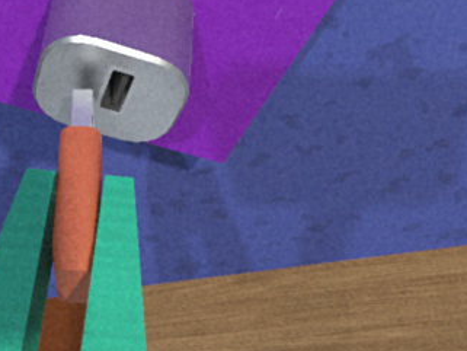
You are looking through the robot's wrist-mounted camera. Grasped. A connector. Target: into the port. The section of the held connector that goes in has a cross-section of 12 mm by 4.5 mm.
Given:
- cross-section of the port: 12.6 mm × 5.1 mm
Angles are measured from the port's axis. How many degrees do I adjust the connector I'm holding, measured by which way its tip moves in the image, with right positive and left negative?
5.0°
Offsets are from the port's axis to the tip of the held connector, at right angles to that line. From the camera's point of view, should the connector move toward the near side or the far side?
Toward the near side.
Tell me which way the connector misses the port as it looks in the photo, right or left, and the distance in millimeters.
Left, 6.7 millimeters
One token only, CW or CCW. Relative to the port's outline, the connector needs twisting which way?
CW
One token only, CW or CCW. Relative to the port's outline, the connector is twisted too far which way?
CCW
